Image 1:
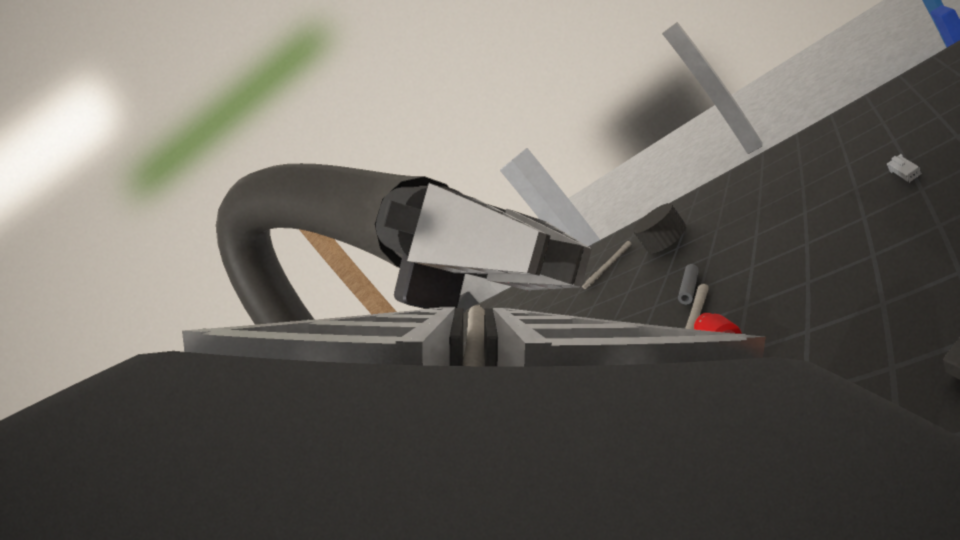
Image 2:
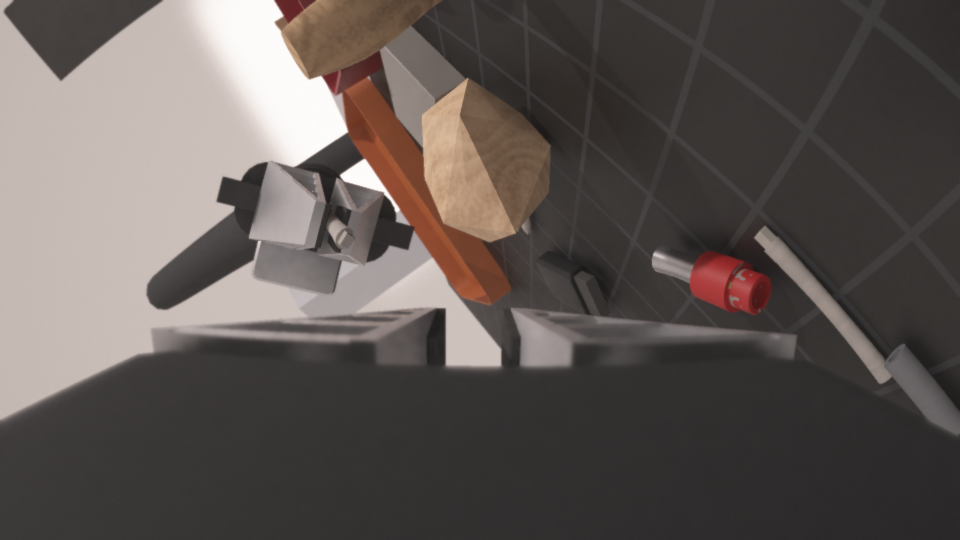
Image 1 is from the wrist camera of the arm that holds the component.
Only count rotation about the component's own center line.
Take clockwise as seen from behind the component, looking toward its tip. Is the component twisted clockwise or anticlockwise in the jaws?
Anticlockwise
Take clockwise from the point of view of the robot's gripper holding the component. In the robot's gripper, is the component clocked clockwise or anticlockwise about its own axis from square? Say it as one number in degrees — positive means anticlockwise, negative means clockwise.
17
